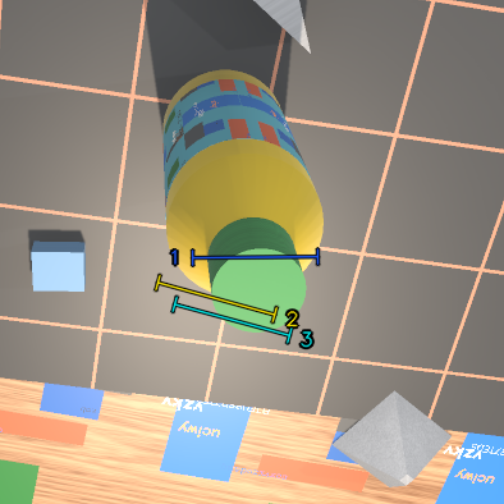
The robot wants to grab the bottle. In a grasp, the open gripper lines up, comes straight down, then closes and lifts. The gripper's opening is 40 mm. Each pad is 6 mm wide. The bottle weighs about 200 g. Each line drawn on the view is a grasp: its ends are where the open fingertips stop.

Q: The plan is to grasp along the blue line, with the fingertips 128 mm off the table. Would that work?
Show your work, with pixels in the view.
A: Open fingertips: (192, 257) and (317, 256)
Way in: clear.
The fingers overlap it by 25 mm from their tips.
Width at the pads: 27 mm
Once gripped, the pads press on it head-on.
Weight: about 200 g
Center of mass: (234, 183), 1 mm horizontally from the middle of where it's gripped
The pads can hold that.
Answer: Yes
